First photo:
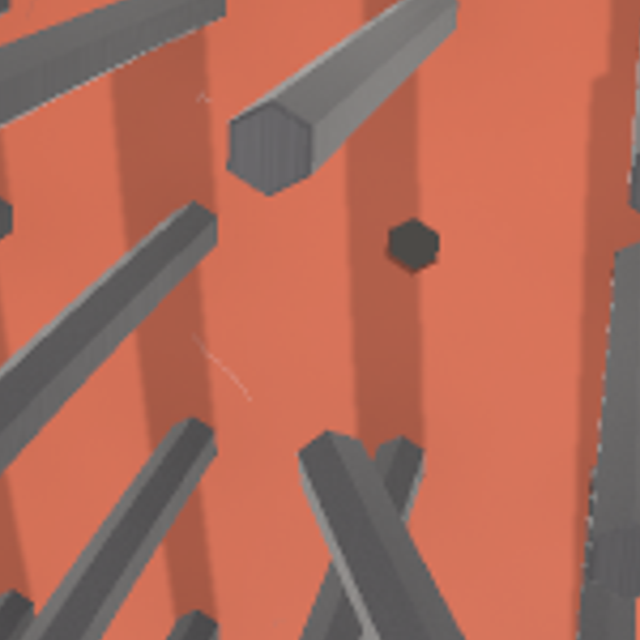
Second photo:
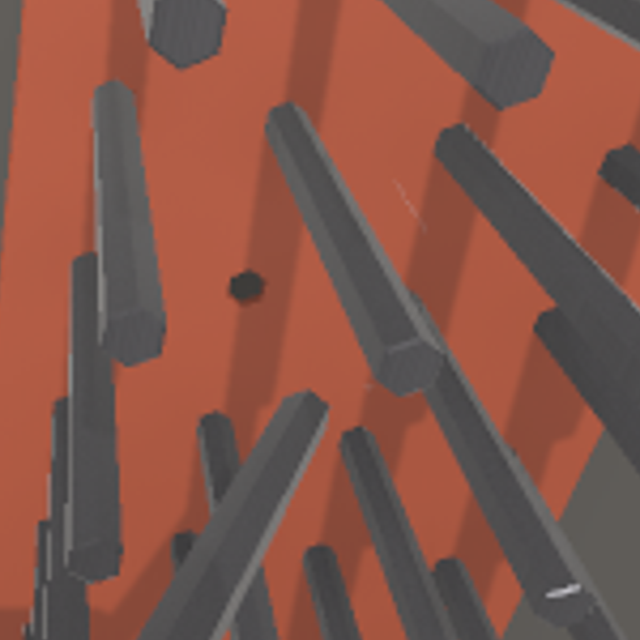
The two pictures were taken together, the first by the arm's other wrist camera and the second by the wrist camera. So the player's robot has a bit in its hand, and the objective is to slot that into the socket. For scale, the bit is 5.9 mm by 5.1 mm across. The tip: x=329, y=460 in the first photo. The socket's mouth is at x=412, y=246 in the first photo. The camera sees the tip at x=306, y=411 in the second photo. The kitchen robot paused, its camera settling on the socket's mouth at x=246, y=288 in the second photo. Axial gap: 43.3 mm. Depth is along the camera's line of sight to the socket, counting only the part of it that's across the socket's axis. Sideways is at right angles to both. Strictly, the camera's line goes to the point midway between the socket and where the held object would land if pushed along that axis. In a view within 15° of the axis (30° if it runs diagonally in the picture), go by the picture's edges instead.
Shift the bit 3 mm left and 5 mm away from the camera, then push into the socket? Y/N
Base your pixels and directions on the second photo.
No. Swing the bit's back end 19 degrees right and 15 degrees away from the camera, pivoting on its tip. Roll it 7 degrees clockwise, as seen from its back end. Then make that move, and guide it straight in.
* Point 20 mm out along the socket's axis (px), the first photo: x=380, y=304
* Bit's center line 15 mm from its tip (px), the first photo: x=375, y=556
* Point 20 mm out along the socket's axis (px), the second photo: x=265, y=354
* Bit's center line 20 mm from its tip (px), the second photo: x=261, y=492
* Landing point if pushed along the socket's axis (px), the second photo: x=254, y=253
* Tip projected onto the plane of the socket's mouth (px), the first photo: x=410, y=296

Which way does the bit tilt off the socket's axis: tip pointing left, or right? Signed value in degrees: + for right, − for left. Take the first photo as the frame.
-23

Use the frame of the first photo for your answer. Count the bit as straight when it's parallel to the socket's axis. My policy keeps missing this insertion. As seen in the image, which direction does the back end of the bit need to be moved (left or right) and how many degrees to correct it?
Left, 23 degrees
